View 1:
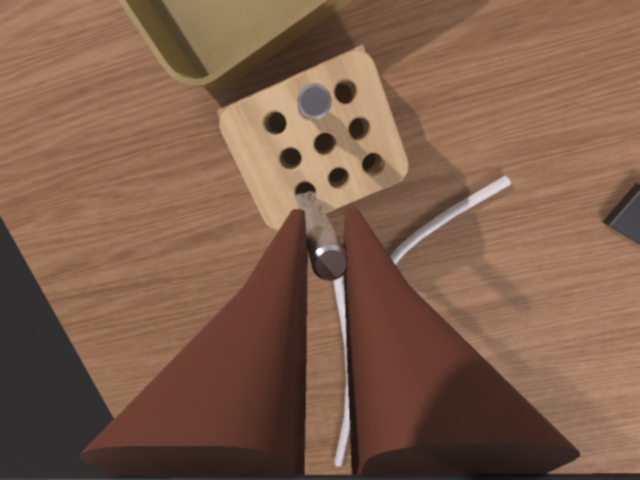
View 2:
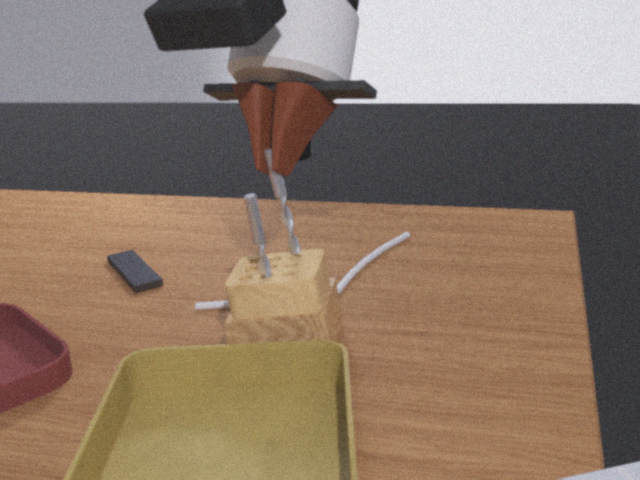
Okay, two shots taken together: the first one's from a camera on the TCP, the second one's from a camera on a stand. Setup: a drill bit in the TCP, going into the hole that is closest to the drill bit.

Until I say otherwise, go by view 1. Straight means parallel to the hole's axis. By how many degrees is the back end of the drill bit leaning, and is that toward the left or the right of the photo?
4°, toward the right.
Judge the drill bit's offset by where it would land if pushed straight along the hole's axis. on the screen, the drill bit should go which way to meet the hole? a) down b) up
b
